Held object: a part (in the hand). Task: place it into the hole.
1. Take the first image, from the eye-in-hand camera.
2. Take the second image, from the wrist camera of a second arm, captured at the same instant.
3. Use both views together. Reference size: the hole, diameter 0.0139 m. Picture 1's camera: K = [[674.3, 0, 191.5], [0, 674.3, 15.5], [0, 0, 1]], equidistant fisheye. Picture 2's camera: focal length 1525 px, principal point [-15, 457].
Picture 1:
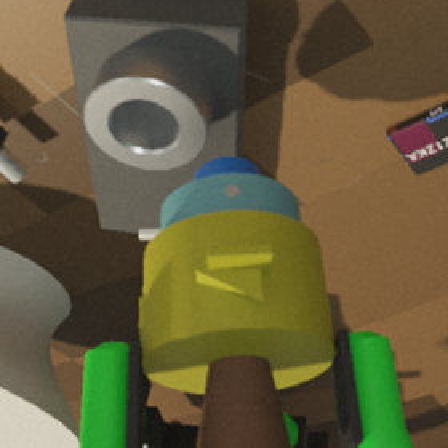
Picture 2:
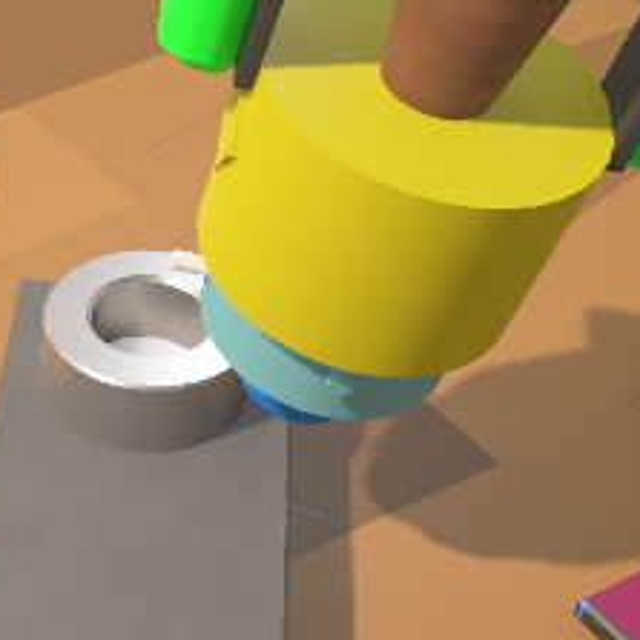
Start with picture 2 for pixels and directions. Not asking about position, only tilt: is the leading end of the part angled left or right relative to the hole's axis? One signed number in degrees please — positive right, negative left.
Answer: -10

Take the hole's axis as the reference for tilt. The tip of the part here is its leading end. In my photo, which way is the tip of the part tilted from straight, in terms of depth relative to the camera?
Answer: Away from the camera

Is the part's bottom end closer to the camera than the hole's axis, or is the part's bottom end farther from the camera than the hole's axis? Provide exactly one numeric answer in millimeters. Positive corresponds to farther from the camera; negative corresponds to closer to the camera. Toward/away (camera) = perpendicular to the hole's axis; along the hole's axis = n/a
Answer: -9

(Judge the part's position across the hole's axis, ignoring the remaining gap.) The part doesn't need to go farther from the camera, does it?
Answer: Yes, it does.
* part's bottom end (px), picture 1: [227, 176]
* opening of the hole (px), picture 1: [144, 127]
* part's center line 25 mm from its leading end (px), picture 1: [234, 284]
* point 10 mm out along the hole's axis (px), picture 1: [133, 164]
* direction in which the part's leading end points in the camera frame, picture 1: [-0.02, -0.64, 0.77]
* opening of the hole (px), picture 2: [150, 314]
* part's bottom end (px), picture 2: [297, 379]
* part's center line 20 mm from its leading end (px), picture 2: [358, 250]
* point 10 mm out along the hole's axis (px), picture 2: [157, 246]
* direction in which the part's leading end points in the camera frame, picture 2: [-0.15, 0.61, 0.78]
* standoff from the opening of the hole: 1 mm
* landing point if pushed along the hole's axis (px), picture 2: [295, 388]
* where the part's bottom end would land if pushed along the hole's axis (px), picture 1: [228, 171]
